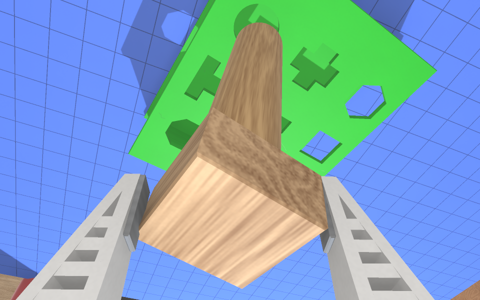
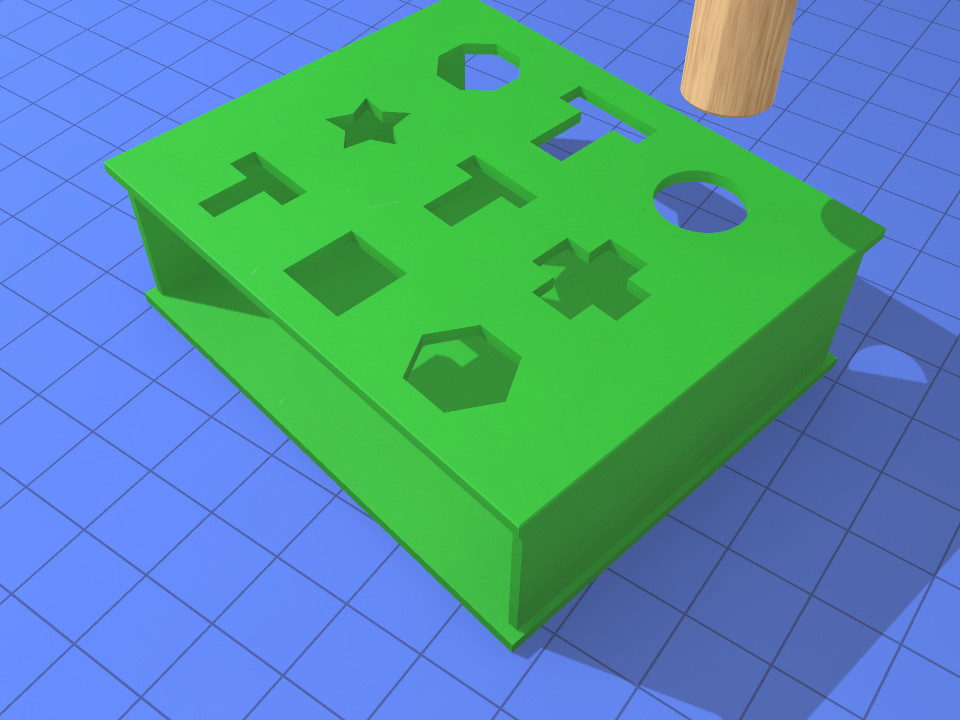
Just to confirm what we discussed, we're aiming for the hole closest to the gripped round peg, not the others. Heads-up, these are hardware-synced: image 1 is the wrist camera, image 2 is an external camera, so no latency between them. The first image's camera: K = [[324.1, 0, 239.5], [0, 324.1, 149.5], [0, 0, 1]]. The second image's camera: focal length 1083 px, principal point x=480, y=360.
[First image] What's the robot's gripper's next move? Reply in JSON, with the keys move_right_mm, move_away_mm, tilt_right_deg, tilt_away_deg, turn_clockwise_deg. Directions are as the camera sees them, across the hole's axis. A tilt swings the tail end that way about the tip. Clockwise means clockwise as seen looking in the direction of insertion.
{"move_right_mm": 0.4, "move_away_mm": 1.0, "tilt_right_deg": 7, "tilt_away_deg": 1, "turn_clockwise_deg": 0}
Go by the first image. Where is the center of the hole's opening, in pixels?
x=256, y=28
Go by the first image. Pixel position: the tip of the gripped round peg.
x=258, y=46
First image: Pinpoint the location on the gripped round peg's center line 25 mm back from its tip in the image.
x=255, y=66
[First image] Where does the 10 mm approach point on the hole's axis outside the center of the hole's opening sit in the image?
x=257, y=33
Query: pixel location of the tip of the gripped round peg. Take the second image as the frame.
x=726, y=97
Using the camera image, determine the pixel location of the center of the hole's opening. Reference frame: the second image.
x=701, y=200
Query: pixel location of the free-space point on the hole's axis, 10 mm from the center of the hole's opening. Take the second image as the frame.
x=707, y=170
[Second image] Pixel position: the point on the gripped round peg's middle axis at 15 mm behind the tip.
x=737, y=39
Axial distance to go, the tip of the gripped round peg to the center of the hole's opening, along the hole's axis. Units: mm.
32.3 mm
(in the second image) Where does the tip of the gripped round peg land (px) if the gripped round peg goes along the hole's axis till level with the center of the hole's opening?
x=705, y=199
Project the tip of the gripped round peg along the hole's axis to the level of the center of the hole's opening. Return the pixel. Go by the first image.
x=255, y=26
